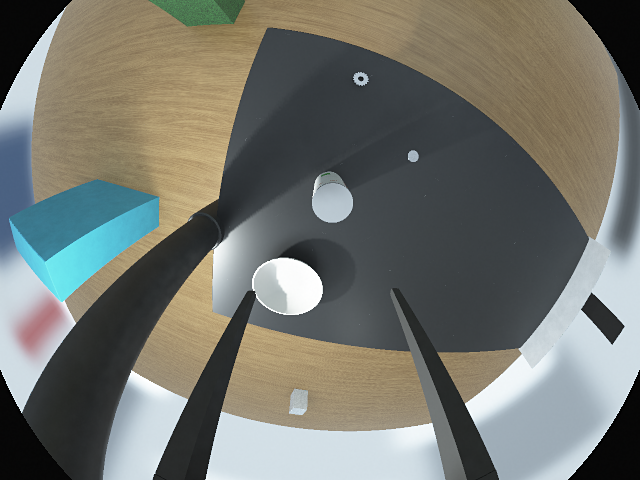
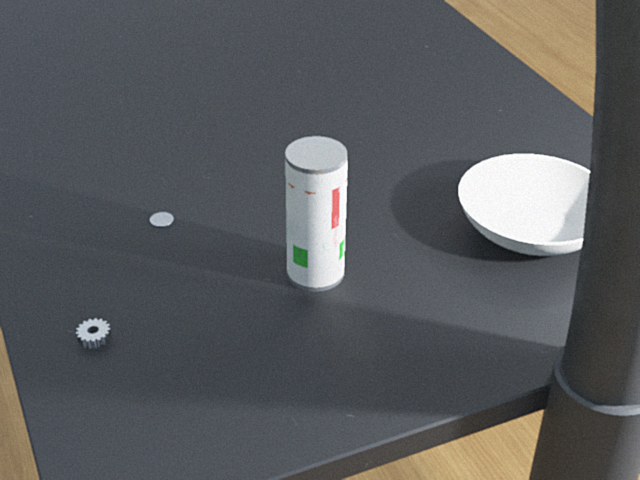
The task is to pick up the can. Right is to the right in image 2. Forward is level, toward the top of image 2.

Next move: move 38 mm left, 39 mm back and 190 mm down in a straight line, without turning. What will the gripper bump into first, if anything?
Nothing
